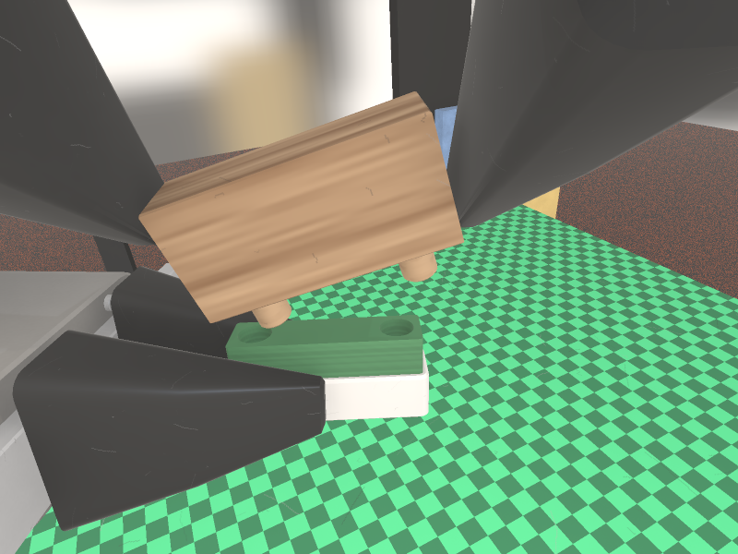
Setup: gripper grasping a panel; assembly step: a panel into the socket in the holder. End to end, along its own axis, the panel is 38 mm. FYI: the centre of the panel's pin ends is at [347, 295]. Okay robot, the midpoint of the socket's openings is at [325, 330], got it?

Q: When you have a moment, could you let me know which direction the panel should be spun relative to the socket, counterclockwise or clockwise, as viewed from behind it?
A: Clockwise
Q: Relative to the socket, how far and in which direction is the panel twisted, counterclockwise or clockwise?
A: It's twisted 2° counterclockwise.
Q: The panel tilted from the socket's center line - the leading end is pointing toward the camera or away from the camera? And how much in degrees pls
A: away, 9°
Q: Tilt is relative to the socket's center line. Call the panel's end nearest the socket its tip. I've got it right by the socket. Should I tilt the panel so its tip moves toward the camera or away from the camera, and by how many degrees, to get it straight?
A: Tip toward the camera, 9°
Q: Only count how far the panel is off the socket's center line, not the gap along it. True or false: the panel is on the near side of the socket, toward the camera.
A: True
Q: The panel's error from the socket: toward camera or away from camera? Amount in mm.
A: Toward camera, 5 mm.
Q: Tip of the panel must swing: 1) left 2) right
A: 1
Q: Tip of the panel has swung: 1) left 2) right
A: 2
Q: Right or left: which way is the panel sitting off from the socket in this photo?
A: right
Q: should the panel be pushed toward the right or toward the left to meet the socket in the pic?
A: toward the left
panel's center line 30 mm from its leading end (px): [298, 187]
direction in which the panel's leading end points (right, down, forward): [0.32, 0.78, 0.54]
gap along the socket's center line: 0.012 m
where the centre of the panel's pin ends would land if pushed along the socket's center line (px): [350, 337]
